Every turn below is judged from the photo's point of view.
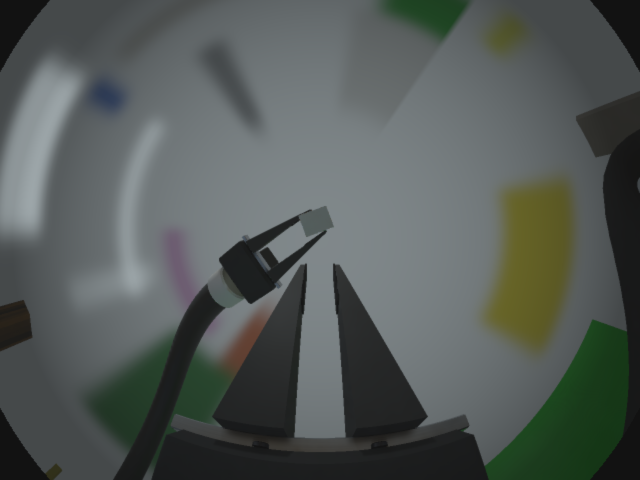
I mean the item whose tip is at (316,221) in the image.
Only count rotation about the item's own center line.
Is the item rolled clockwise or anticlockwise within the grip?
Clockwise
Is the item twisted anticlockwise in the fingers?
No
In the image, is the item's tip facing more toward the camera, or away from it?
Toward
